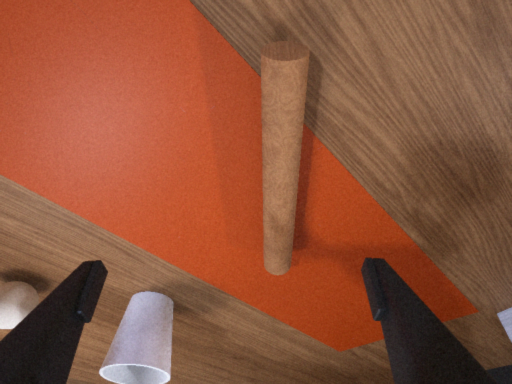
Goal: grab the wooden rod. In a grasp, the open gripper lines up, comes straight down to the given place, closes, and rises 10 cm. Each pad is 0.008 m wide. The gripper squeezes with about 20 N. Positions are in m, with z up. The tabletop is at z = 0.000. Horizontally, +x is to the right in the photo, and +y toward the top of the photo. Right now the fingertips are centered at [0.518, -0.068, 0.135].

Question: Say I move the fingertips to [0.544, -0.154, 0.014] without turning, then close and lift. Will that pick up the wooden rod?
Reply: Yes.

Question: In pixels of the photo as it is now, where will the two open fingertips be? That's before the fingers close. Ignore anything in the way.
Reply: [221, 193] and [336, 192]

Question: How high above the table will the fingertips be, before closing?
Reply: 0.014 m
